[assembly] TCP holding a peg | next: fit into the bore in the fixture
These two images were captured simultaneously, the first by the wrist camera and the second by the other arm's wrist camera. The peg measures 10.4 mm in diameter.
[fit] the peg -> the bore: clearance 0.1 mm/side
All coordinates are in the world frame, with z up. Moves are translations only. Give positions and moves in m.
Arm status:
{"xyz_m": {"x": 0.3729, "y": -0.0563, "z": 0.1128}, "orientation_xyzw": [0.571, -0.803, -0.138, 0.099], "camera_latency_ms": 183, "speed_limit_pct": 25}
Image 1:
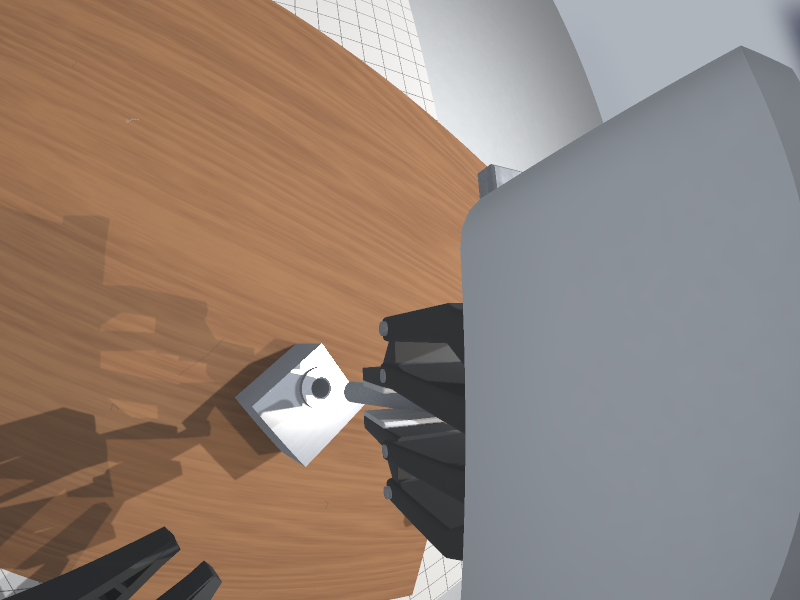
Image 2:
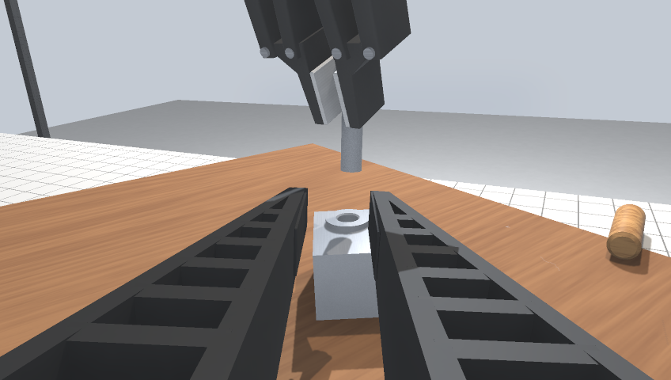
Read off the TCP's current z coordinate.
0.1128
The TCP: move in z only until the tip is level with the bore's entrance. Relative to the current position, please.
{"x": 0.0000, "y": 0.0000, "z": -0.0236}
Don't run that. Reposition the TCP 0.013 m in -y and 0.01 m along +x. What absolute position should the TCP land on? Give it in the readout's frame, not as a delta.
{"x": 0.3829, "y": -0.0693, "z": 0.1128}
